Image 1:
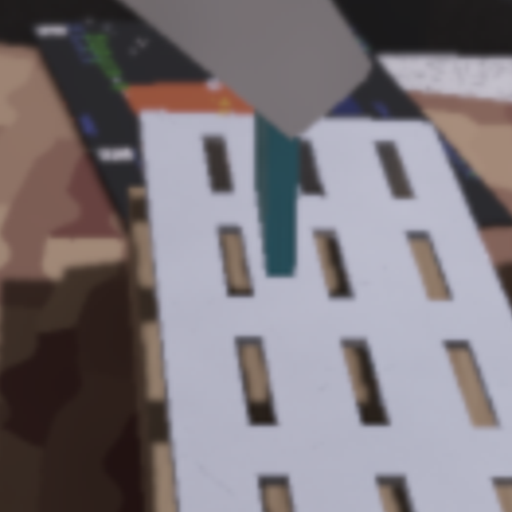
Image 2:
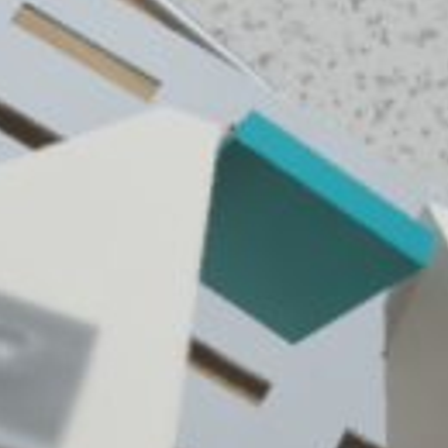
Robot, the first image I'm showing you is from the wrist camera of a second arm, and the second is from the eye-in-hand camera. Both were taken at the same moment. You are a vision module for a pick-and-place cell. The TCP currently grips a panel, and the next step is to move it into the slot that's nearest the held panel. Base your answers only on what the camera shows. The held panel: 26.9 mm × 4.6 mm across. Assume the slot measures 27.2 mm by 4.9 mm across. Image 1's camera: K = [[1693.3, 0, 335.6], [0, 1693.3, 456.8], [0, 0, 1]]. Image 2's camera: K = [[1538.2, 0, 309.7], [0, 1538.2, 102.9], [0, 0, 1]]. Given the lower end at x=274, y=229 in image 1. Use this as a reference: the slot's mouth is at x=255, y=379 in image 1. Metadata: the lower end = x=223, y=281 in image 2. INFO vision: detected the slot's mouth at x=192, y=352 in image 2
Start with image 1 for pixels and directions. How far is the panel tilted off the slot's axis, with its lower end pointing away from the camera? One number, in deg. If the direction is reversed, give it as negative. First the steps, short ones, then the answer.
If it were straight, the panel would be seen about 62° from end-on
It's seen about 57° from end-on
Its rear end leans 62 - 57 = 5° nearer to the camera, so its lower end points further from the camera
Answer: 5
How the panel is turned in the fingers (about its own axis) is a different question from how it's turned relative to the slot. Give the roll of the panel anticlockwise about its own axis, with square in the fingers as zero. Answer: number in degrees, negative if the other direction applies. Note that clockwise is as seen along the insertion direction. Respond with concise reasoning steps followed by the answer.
Across its lower end, its midline runs from x=259, y=229 to x=288, y=229
Square in the fingers, that would run from x=260, y=231 to x=287, y=227
So it's rolled about 12° clockwise
Answer: -12
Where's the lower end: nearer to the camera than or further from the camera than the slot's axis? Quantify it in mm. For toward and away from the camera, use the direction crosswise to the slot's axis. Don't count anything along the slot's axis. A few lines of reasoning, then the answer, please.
Image 1: lower end at x=274, y=229, slot at x=255, y=379
Image 2: lower end at x=223, y=281, slot at x=192, y=352
Let g be the gap along the axis, d the offset away from image 1's camera, and s the offset to the right in image 1
s ≈ 0.8 mm
In image 1 it looks 23.9 mm out along the axis: 0.84 g + 0.54 d = 23.9
In image 2 it looks -2.6 mm across the axis (right is positive): -1.0 d + 0.02 s = -2.6
Solving: g = 26.8 mm, d = 2.6 mm
Answer: 2.6 mm further
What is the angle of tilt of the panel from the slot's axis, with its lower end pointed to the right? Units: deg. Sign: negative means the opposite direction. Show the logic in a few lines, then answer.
Lower end at x=274, y=229
10 mm back along its center line: x=275, y=174
If it were straight, that would be at x=279, y=172
The difference has a component of 3.8 px to the left
At about 6.46 px/mm, that's 3.8 / 6.46 = 0.6 mm
Its rear end leans asin(0.6 / 10) = 3° that way, so its lower end points to the right
Answer: 3
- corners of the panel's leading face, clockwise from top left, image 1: x=254, y=184, x=281, y=183, x=295, y=277, x=265, y=278
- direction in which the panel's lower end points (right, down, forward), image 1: [-0.04, 0.75, 0.65]
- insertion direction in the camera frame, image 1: [-0.10, 0.81, 0.57]
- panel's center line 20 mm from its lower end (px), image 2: x=266, y=246
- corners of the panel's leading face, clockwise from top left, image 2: x=154, y=216, x=307, y=319, x=292, y=346, x=137, y=241
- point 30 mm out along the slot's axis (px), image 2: x=240, y=289
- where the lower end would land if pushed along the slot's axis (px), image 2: x=183, y=338
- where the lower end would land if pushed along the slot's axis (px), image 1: x=261, y=371
